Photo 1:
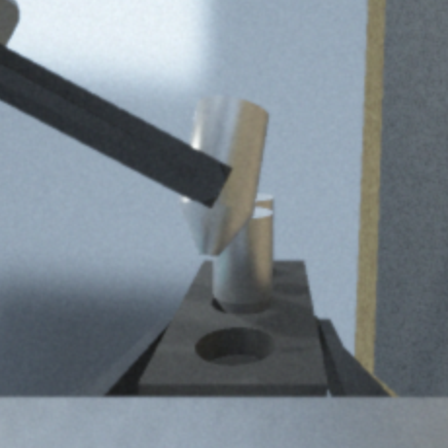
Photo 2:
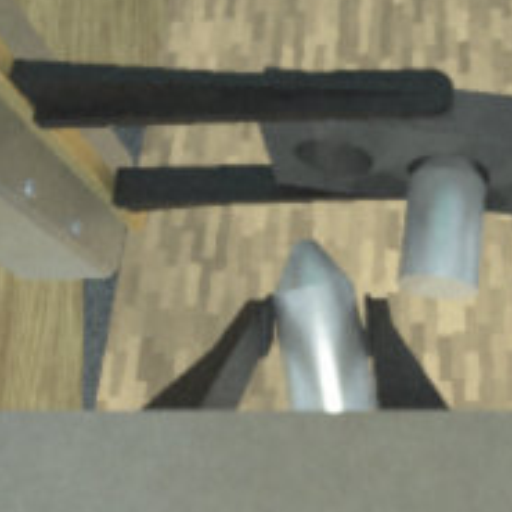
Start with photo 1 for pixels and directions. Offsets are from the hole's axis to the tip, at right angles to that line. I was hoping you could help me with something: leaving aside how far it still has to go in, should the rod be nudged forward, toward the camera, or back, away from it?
back

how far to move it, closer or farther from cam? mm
farther, 1.9 mm

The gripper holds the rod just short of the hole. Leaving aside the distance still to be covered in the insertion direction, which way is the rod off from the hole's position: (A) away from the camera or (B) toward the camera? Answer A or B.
B

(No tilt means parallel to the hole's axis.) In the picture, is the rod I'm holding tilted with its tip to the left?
Yes

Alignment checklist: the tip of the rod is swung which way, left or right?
left

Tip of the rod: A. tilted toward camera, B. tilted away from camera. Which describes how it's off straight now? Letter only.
A

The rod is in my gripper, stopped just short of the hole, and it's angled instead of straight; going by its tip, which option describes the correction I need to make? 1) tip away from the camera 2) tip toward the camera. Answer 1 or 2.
1

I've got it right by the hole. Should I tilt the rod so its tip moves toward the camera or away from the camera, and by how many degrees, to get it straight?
Tip away from the camera, 19°

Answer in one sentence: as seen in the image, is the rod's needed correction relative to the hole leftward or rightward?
Its needed correction is rightward.

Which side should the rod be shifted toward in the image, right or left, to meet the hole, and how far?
Right, 7.9 mm

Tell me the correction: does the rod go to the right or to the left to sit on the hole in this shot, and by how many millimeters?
To the right, 7.9 millimeters
